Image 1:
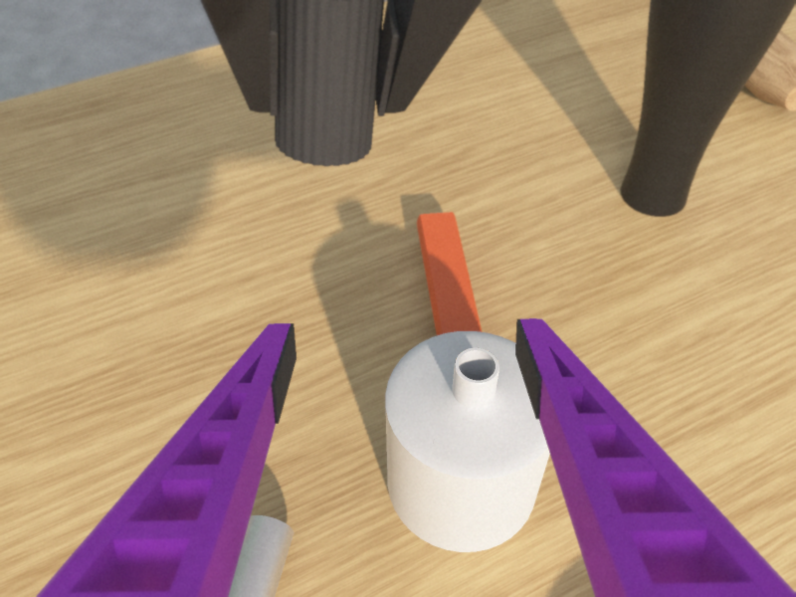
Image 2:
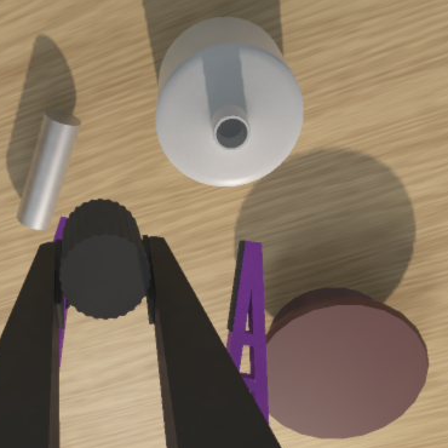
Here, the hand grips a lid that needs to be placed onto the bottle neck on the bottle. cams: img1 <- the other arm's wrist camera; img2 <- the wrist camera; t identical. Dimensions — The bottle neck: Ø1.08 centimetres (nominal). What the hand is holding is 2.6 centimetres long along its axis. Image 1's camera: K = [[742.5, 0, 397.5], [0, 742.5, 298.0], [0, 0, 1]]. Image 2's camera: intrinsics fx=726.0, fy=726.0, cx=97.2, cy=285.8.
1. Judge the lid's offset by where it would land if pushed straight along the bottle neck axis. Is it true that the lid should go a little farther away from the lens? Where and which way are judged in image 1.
Yes
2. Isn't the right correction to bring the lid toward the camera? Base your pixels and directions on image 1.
No
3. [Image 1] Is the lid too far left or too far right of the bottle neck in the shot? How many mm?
Left, 31.0 mm
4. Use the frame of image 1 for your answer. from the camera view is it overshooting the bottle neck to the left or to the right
to the left
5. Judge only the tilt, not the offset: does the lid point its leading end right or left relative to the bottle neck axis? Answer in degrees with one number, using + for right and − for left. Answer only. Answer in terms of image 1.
-6
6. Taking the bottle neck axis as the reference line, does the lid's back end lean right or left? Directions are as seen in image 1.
right
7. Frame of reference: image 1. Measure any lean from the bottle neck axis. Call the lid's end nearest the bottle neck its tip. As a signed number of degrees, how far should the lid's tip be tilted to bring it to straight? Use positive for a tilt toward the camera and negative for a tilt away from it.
-10°
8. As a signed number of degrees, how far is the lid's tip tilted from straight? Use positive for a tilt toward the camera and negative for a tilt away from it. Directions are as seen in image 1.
+10°
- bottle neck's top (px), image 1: [476, 365]
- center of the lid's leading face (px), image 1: [323, 142]
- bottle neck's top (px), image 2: [231, 133]
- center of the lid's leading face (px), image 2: [100, 235]
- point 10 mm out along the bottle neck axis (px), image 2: [234, 145]
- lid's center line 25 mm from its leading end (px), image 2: [105, 276]
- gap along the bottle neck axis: 68.9 mm
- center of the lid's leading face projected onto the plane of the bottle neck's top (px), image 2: [122, 133]
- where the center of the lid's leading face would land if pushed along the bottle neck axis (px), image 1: [346, 378]
